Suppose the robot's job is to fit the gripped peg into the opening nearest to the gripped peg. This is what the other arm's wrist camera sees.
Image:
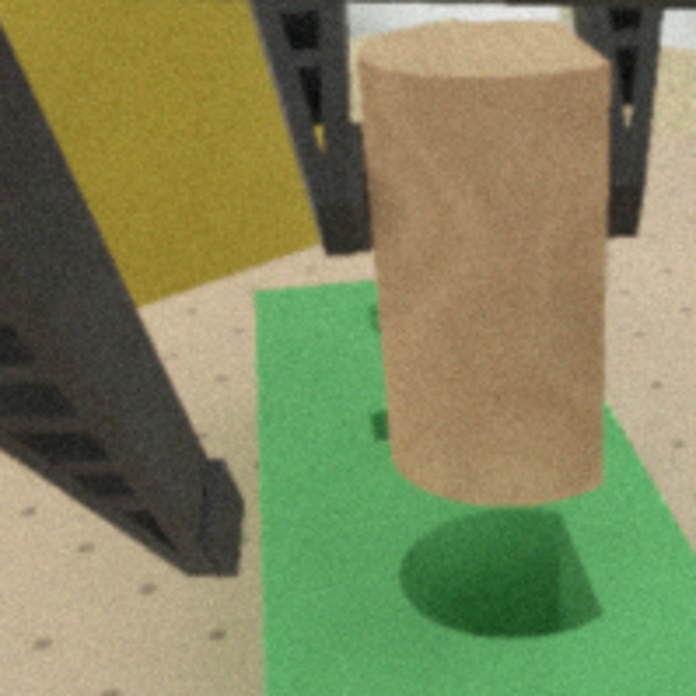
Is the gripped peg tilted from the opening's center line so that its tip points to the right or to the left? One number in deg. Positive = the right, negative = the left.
0
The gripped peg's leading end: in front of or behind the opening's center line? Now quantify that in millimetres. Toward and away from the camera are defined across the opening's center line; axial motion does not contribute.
3.2 mm behind
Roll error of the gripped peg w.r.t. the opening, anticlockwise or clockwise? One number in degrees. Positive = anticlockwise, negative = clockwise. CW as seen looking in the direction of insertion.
0
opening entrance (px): [515, 568]
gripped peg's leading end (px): [511, 444]
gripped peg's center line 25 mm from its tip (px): [507, 307]
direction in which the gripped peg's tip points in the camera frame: [0.03, 0.84, 0.54]
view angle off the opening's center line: 56°
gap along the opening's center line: 23.8 mm
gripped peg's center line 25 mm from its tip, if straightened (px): [507, 307]
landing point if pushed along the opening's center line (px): [514, 558]
